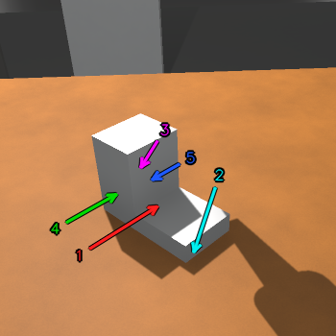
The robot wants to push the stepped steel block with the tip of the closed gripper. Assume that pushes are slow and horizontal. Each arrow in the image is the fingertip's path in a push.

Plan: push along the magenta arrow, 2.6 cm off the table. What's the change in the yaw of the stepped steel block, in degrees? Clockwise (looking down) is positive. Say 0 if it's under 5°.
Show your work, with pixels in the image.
The push goes from (157, 141) to (141, 166).
In the image, it goes mostly down.
The center of mass is at (148, 183). Projected to the push's height, it's at (148, 178).
The push's line passes left of the center of mass.
Pushing down, left of the center of mass, turns it counterclockwise.
Answer: -18
